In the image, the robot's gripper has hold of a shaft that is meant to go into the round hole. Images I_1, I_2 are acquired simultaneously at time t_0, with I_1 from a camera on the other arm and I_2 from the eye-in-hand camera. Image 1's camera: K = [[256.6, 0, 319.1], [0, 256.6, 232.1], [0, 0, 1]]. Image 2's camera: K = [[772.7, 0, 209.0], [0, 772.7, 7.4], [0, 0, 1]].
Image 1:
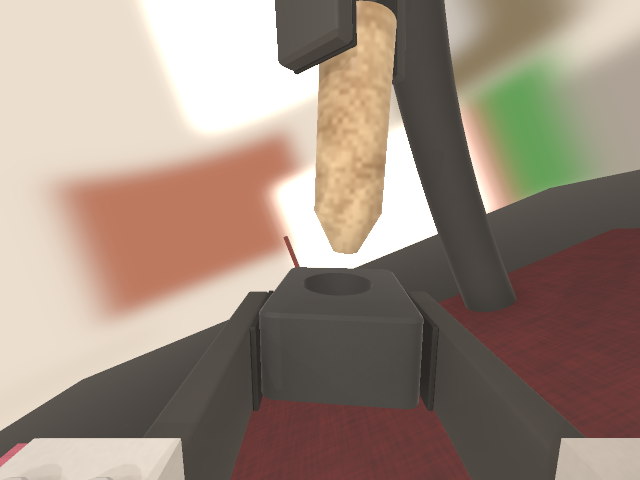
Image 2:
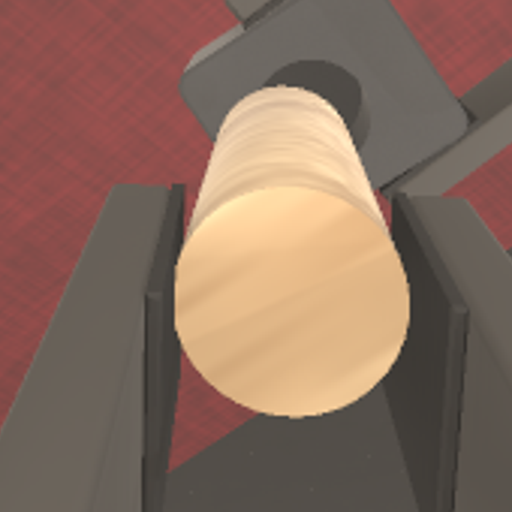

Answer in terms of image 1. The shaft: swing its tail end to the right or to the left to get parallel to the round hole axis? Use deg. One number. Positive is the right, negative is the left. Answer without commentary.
-2.3

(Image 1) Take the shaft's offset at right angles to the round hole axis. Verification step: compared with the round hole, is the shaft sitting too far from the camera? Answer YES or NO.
YES

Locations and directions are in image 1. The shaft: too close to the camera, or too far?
Too far

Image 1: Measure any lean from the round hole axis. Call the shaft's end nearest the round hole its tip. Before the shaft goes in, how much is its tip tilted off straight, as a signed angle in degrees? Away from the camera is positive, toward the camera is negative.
+1.7°

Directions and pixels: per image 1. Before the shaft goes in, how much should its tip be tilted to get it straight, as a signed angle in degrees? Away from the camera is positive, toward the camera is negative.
-1.7°

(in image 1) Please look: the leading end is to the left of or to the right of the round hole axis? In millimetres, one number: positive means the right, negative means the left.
2.6

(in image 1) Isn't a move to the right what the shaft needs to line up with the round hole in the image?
No

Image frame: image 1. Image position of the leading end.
(345, 250)

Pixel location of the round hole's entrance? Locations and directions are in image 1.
(337, 282)

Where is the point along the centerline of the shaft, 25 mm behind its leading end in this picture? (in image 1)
(349, 178)

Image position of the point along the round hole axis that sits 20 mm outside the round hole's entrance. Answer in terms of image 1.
(337, 223)

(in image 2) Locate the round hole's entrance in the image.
(311, 117)

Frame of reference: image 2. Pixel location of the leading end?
(282, 134)

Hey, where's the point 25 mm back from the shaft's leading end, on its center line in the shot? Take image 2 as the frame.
(284, 171)

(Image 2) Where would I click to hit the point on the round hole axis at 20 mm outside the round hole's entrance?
(317, 146)

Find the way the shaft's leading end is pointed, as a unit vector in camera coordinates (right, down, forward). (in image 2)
[0.09, -0.07, 0.99]

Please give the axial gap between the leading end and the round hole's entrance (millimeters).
9.9

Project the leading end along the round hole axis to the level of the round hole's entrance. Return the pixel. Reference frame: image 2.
(282, 120)

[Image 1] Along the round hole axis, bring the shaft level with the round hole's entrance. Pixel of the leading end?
(344, 278)

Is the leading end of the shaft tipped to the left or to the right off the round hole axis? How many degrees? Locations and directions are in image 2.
0.4° left

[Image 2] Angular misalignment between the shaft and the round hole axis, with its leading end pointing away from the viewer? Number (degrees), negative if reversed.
2.8

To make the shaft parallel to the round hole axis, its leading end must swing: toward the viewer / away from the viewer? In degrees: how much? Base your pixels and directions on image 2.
2.8° toward
